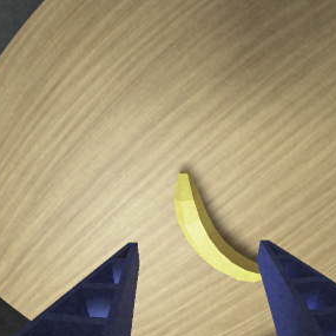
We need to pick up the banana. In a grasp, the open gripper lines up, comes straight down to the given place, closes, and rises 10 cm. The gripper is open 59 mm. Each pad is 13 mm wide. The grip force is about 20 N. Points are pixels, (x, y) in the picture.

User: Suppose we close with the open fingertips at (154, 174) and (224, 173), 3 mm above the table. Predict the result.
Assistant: It's held firmly, and lifts cleanly.
